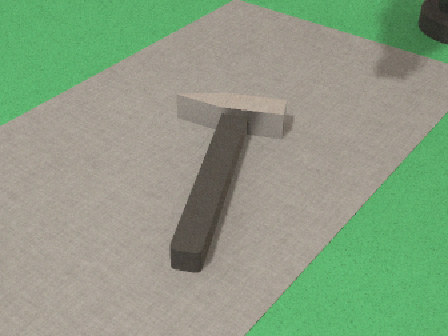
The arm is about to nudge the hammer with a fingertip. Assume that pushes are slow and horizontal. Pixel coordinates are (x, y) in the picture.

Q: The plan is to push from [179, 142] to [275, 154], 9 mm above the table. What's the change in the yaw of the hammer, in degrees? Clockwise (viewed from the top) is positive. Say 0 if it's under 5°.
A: -56
